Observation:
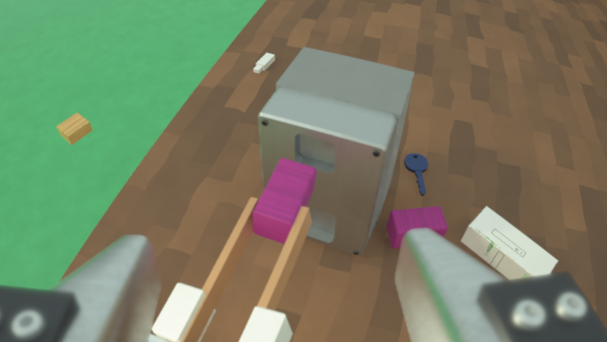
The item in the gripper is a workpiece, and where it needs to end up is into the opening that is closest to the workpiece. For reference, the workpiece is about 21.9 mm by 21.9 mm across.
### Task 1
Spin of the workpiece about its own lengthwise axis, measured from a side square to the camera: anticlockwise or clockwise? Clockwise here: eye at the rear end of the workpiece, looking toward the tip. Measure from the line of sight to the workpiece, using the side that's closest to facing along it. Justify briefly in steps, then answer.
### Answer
Across its tip, its midline runs from (280, 169) to (314, 179)
Square to the camera, that would run from (281, 166) to (314, 182)
So it's rolled about 12° anticlockwise
So: anticlockwise
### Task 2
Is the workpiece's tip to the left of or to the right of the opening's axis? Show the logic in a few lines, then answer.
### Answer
Tip at (297, 174), opening at (314, 153)
Gap along the axis ≈ 16.9 mm
Pushed straight in, it lands at (308, 155)
Its miss has a component of 5.0 px to the left
Scale that way ≈ 1.68 px/mm
Offset = 5.0 / 1.68 = 3.0 mm
So: left
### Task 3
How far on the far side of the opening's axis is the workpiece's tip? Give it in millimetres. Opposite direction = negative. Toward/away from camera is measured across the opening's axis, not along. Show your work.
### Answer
Tip at (297, 174), opening at (314, 153)
Gap along the axis ≈ 16.9 mm
Pushed straight in, it lands at (308, 155)
Its miss has a component of 4.3 px further from the camera
Scale that way ≈ 1.13 px/mm
Offset = 4.3 / 1.13 = 3.8 mm
So: 3.8
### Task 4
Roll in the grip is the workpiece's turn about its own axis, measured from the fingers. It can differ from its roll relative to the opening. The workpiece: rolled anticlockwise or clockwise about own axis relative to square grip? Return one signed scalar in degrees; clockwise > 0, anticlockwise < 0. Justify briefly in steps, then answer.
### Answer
Across its tip, its midline runs from (280, 169) to (314, 179)
Square in the fingers, that would run from (280, 172) to (314, 177)
So it's rolled about 13° clockwise
So: 13
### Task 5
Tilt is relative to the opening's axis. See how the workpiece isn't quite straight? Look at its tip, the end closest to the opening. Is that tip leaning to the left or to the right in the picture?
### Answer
Left
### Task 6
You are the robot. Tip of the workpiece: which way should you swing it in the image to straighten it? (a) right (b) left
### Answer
a
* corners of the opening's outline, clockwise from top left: (294, 132), (336, 143), (333, 174), (294, 163)
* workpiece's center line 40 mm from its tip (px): (272, 229)
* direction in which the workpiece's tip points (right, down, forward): [0.37, -0.70, 0.61]
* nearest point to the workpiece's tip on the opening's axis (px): (304, 173)
